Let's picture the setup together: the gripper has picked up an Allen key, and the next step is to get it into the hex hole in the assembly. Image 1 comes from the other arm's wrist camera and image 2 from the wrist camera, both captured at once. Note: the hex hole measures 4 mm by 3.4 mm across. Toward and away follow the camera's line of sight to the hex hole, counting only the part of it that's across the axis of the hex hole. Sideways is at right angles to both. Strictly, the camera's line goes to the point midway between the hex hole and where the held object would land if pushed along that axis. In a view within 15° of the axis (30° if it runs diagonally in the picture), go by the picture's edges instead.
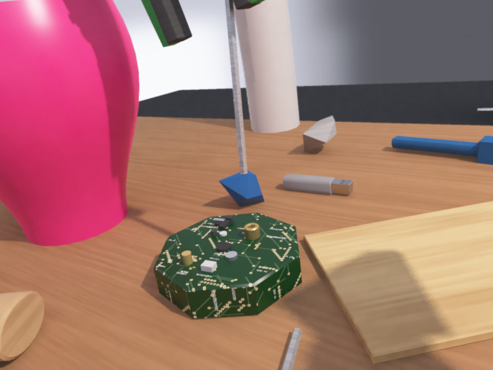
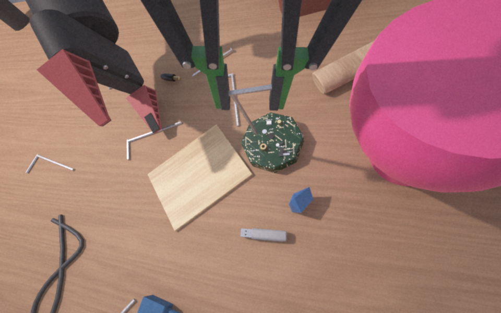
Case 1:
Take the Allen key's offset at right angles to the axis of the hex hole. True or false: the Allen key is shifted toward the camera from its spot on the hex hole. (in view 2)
False

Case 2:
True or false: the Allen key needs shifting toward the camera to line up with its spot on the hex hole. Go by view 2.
True

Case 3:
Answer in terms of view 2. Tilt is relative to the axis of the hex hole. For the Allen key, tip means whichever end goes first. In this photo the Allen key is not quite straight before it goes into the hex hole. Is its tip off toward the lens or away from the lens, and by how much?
Away from the lens, 6°

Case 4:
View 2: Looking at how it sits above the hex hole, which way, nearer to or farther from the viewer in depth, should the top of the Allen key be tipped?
Away from the viewer
